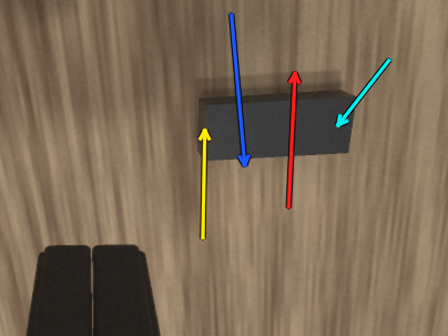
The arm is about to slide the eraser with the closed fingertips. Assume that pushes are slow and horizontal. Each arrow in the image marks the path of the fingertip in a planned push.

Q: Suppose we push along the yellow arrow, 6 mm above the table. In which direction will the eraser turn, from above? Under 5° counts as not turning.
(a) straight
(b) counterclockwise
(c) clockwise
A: c
